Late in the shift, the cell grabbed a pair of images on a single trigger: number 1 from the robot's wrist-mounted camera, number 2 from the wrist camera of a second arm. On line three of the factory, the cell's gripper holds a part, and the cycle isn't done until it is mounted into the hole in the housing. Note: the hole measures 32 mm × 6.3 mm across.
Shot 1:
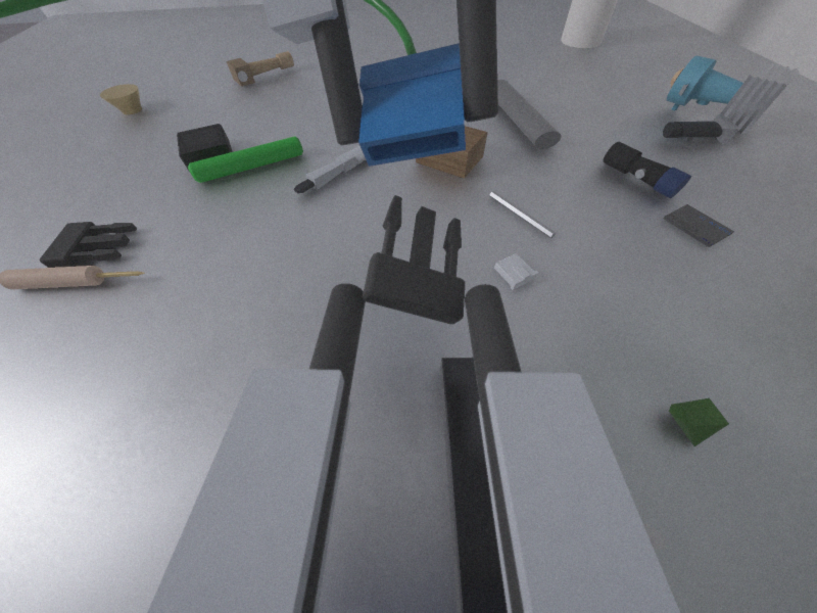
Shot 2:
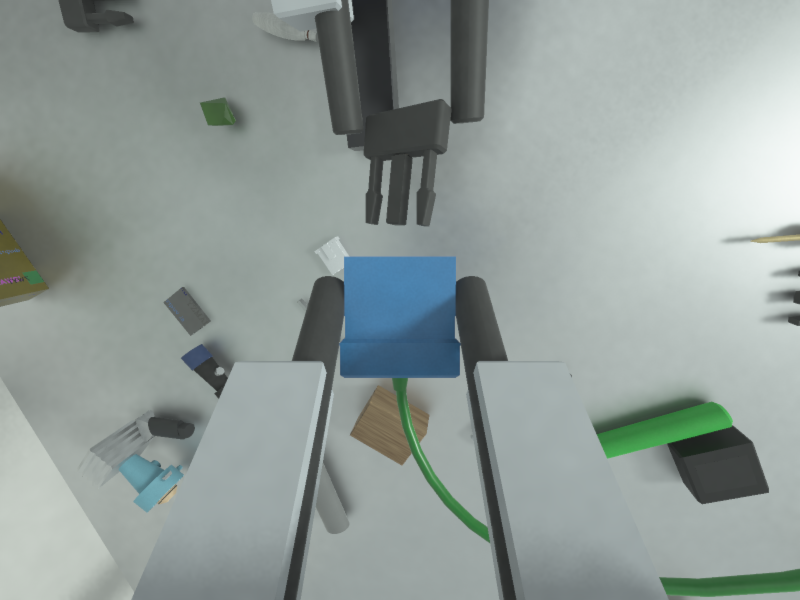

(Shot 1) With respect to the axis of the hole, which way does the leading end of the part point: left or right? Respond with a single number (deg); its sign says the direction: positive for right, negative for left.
6
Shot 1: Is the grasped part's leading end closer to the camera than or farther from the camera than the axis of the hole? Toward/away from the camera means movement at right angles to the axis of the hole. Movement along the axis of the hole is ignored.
farther
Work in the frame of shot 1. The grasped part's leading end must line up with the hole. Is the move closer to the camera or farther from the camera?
closer
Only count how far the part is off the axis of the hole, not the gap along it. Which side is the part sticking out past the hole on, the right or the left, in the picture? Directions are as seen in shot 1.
right
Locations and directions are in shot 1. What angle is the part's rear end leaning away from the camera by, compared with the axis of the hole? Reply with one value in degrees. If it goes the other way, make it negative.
-2
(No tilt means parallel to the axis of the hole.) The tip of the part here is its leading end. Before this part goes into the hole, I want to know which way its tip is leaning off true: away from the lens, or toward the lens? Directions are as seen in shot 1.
Away from the lens
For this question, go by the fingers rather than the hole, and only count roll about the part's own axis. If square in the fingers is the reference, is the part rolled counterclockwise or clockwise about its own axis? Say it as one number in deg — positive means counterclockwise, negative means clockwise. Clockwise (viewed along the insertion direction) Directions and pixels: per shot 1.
-23
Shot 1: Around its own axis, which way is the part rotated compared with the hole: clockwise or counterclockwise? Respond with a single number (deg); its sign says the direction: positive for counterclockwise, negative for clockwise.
-34
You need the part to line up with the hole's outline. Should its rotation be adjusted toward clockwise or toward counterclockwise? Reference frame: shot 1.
It should be adjusted toward counterclockwise.
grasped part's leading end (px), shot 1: (426, 211)
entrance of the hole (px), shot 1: (412, 146)
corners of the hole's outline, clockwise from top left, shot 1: (366, 147), (458, 130), (459, 146), (372, 161)
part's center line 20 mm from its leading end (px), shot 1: (420, 255)
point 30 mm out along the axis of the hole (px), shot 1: (411, 218)
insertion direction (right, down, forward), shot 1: [0.02, -0.93, 0.36]
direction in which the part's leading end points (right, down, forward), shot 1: [0.12, -0.91, 0.39]
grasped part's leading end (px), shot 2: (396, 224)
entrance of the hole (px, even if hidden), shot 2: (399, 257)
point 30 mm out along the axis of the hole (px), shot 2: (399, 165)
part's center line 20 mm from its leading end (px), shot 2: (400, 171)
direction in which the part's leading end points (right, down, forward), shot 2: [-0.10, 0.98, 0.14]
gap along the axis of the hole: 14 mm
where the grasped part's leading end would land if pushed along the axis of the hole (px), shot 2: (396, 259)
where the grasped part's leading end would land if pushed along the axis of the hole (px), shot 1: (426, 183)
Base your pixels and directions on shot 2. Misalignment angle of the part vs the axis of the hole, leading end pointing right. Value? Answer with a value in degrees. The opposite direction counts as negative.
-6
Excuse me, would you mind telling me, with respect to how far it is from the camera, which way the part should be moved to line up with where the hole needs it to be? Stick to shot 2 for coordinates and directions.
Nearer the camera
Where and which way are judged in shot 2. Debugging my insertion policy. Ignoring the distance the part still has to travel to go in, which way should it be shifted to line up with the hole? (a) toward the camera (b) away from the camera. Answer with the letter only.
a
